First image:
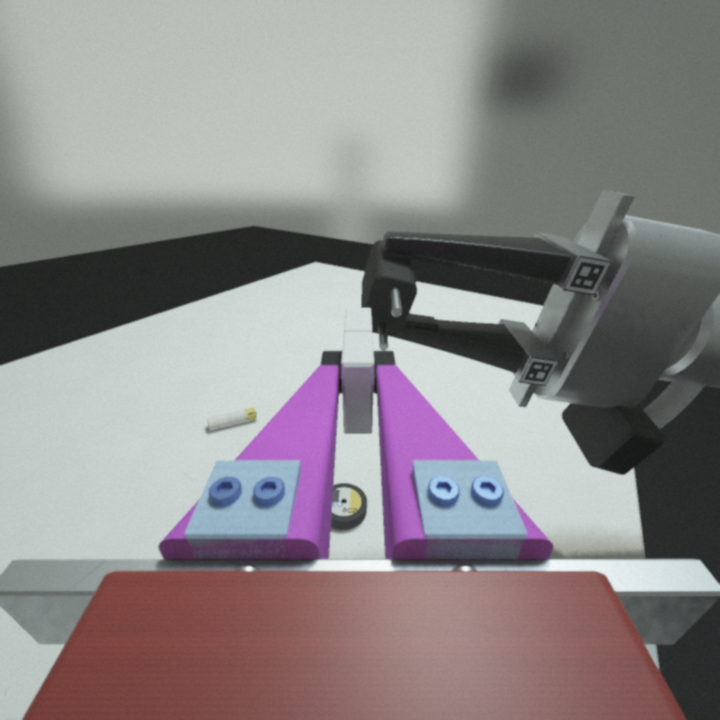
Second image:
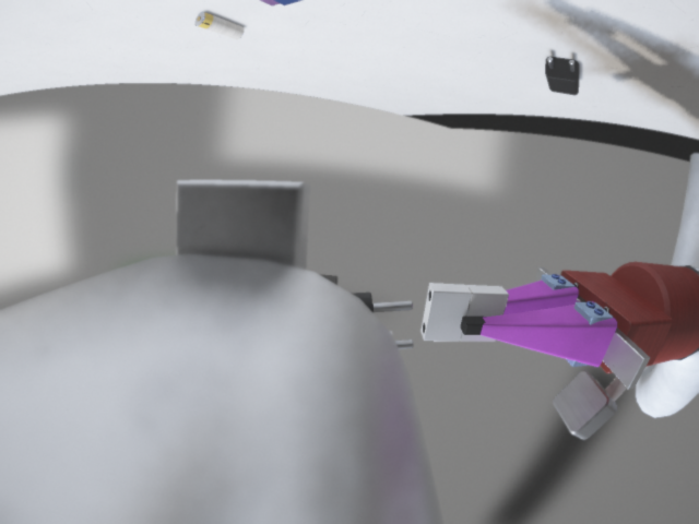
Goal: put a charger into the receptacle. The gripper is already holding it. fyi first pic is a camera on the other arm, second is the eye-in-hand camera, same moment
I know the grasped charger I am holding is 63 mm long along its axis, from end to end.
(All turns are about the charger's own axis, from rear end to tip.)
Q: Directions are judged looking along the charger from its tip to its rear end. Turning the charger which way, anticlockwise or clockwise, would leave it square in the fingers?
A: Anticlockwise
